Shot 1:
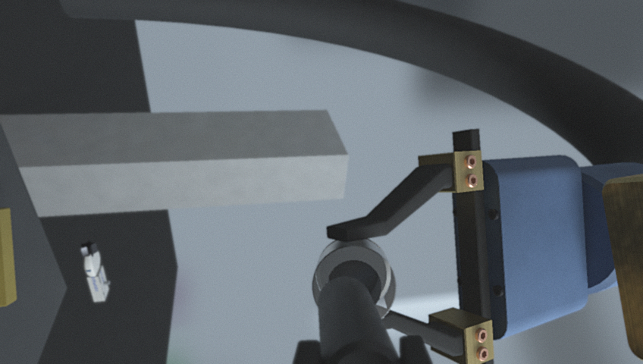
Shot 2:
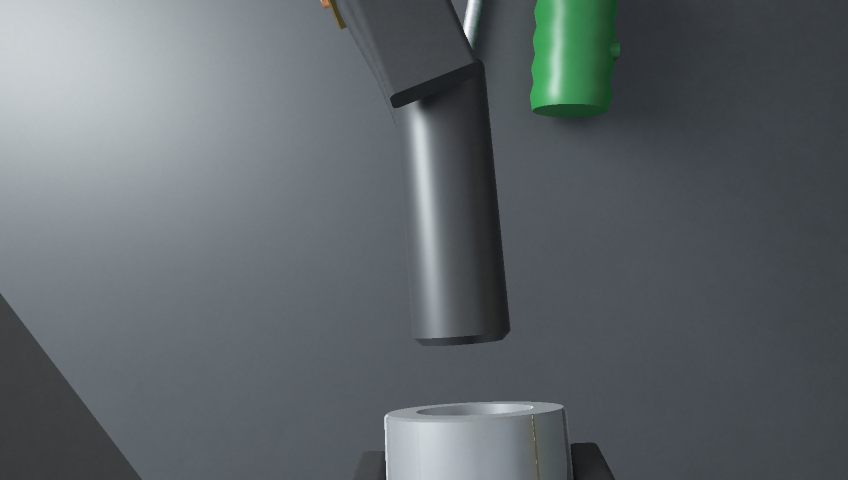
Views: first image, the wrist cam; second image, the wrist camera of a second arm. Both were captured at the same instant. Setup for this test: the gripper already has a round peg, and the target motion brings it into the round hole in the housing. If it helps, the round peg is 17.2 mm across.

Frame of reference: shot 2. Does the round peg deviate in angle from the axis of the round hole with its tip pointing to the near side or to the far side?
Far side

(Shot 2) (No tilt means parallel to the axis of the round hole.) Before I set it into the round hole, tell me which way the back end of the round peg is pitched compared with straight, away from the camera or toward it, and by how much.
Toward the camera by 5°

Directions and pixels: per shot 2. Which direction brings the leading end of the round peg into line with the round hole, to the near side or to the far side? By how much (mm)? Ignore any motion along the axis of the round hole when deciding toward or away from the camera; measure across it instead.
Near side, 3 mm

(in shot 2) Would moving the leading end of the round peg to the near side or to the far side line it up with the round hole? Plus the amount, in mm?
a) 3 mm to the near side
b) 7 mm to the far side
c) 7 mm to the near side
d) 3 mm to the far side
a

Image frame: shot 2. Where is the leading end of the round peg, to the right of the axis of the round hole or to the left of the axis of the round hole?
Left

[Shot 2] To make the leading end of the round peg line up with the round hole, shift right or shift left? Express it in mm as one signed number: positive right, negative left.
+1

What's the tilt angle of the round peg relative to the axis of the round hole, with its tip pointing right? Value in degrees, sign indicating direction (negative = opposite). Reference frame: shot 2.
+1

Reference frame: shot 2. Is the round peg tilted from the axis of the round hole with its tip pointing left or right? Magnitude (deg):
Right, 1 degree

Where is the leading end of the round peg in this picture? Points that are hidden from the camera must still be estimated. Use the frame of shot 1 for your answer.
x=344, y=301

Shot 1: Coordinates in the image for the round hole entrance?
x=353, y=287

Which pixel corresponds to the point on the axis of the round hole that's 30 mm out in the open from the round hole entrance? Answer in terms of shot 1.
x=355, y=317

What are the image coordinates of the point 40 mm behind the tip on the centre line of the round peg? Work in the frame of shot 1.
x=358, y=359

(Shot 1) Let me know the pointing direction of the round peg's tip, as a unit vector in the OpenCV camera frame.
[-0.03, -0.04, 1.00]

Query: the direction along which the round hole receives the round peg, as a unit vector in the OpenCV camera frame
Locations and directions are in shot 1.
[0.06, -0.03, 1.00]

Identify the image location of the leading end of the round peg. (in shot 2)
x=462, y=342

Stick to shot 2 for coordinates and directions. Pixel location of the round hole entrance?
x=474, y=409

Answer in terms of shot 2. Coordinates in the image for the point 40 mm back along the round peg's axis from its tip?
x=443, y=123

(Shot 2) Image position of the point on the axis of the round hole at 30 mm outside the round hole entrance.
x=462, y=232

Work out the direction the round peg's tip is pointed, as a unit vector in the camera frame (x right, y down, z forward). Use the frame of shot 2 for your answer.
[0.08, 0.99, -0.13]

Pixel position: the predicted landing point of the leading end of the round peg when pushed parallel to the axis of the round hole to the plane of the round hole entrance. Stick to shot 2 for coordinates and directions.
x=466, y=407

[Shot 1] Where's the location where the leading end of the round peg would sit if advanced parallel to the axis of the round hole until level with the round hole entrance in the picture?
x=344, y=291

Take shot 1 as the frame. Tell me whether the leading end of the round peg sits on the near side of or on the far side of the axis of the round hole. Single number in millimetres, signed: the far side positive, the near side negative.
+2

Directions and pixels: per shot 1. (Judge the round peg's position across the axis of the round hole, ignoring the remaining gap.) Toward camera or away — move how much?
2 mm toward the camera.
